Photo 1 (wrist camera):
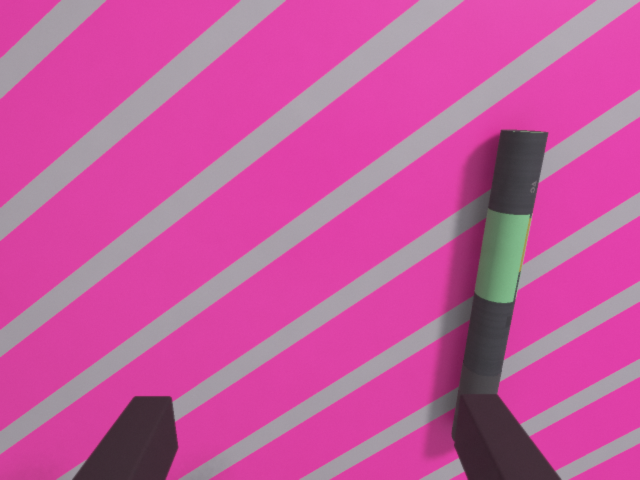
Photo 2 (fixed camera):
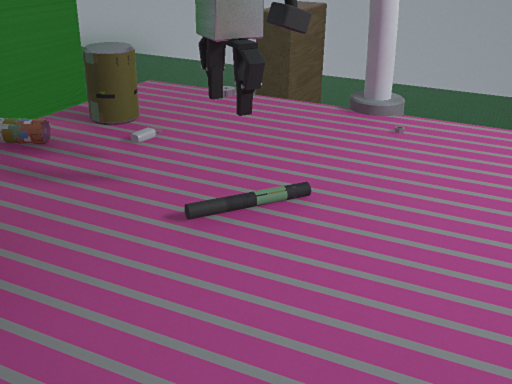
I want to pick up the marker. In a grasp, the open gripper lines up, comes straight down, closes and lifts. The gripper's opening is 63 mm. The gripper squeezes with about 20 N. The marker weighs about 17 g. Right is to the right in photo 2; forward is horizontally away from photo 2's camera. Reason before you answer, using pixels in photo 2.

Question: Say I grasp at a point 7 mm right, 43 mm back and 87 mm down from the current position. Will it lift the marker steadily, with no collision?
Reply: Open fingertips: (222, 183) and (247, 204)
Their height above the table: 2 mm
Way in: a finger hits the marker at (254, 192).
Answer: No
